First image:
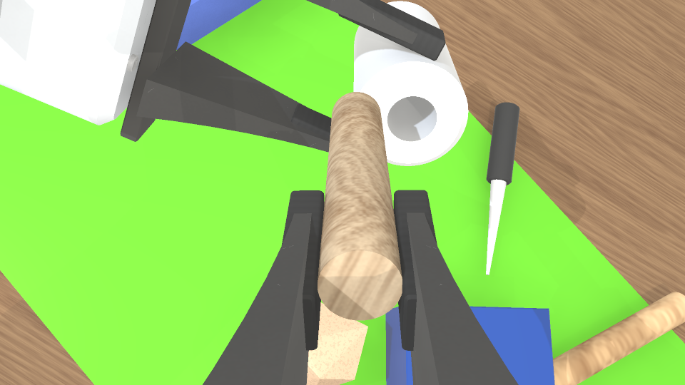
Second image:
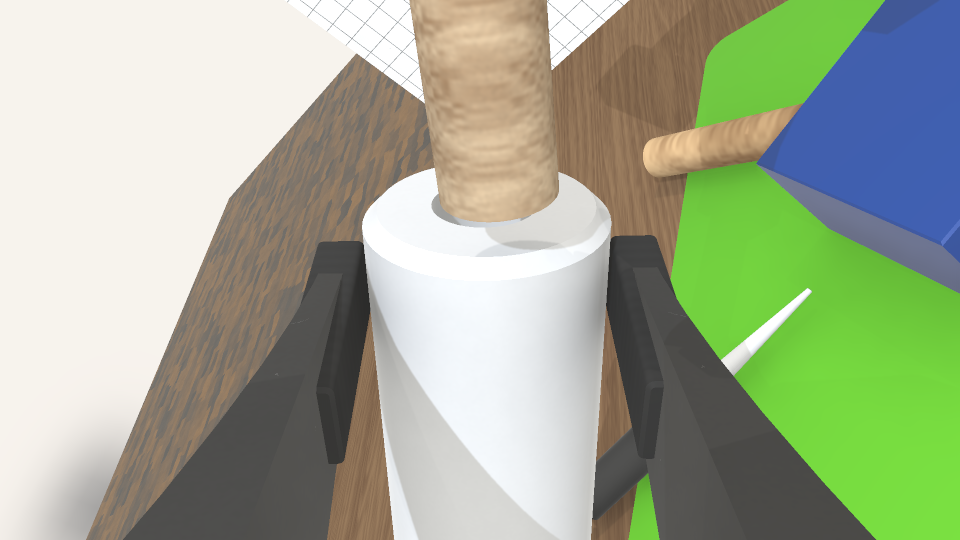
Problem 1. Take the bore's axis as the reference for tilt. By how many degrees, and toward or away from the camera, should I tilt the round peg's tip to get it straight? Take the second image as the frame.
2 degrees, toward the camera.

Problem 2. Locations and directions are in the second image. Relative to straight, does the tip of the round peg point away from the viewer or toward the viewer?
away

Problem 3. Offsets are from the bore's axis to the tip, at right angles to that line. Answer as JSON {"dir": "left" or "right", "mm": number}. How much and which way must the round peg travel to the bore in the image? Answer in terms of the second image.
{"dir": "left", "mm": 2}

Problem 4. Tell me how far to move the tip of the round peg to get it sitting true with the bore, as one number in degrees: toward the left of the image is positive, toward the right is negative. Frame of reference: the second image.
5°

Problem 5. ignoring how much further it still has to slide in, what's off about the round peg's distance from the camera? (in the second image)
it's too close
